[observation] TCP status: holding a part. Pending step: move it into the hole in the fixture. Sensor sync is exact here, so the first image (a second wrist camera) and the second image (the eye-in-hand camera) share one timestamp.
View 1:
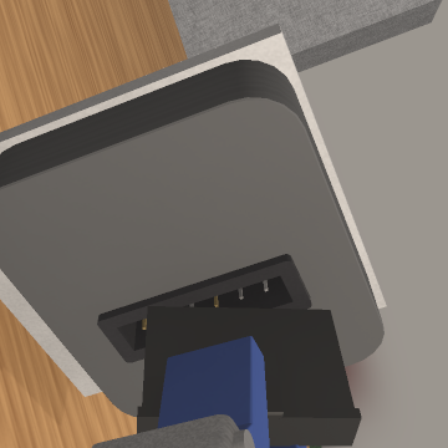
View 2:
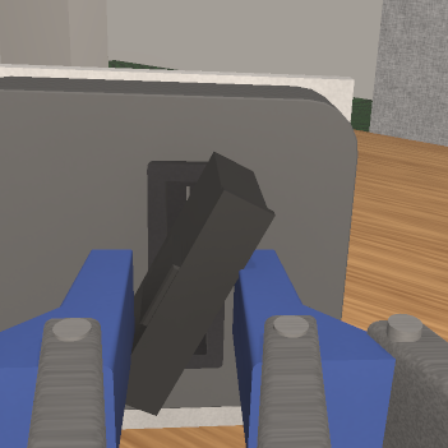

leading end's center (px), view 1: x=238, y=320
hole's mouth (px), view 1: x=204, y=314
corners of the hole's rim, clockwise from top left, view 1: x=116, y=327, x=280, y=275, x=293, y=301, x=134, y=351
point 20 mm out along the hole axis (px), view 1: x=206, y=392
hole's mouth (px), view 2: x=187, y=272
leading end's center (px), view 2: x=185, y=246
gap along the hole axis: 4.8 mm
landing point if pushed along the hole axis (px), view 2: x=185, y=236
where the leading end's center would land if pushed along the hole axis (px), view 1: x=236, y=303
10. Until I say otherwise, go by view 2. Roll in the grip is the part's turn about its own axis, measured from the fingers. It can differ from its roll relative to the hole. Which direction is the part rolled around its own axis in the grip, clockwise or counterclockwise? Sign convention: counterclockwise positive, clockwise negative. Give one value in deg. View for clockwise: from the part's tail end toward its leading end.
-26.8
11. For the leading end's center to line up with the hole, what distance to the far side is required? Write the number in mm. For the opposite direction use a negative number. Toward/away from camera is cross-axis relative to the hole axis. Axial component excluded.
8.0
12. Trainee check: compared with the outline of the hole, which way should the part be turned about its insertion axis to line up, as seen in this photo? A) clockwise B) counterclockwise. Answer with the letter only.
B
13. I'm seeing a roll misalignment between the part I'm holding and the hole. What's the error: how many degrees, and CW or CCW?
26.8° CW
